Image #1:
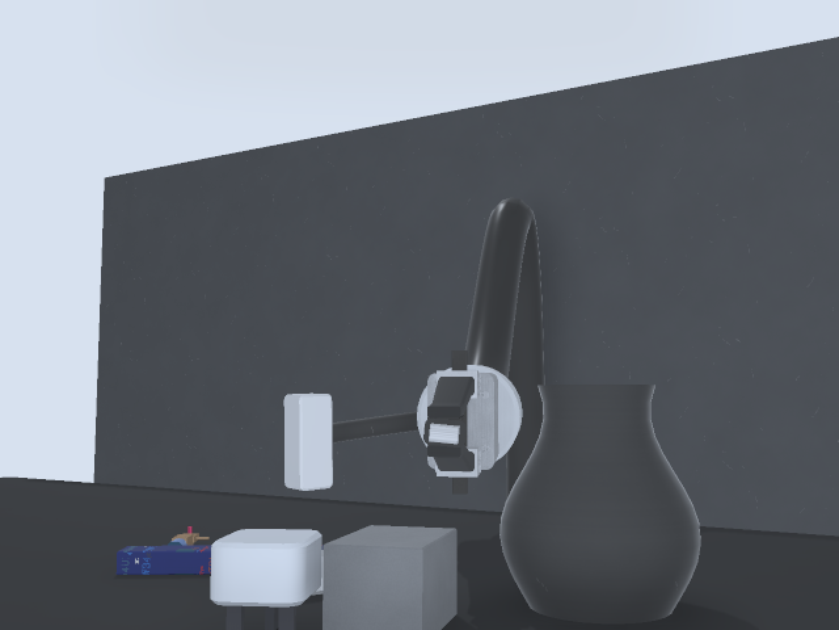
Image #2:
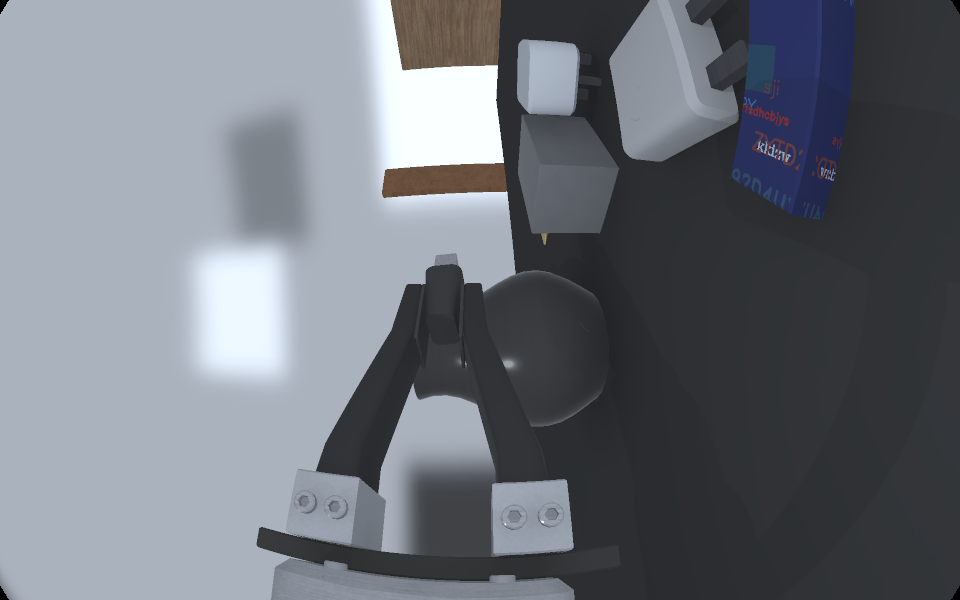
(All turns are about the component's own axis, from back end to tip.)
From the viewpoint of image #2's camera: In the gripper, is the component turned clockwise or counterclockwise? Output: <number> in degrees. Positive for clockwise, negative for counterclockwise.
-6
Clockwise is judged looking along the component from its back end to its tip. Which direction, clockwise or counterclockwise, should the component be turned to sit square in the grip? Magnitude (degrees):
6 degrees clockwise
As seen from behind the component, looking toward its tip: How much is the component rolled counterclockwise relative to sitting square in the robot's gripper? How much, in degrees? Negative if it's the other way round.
6
